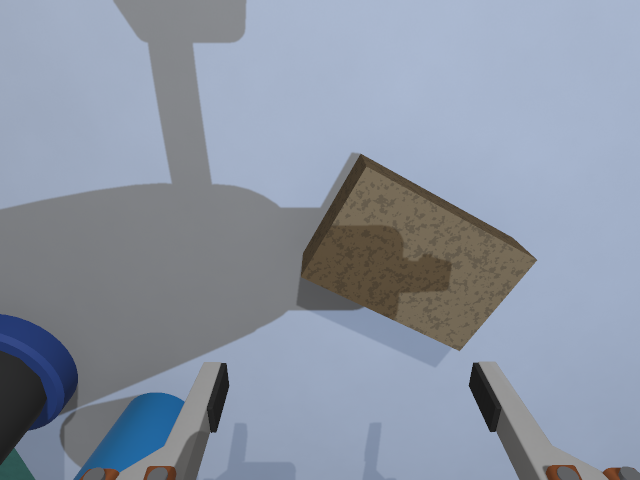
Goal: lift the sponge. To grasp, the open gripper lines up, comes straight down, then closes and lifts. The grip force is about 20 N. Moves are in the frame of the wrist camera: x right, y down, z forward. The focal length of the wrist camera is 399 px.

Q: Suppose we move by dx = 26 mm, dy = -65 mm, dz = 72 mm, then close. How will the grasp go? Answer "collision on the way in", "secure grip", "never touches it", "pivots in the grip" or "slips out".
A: slips out
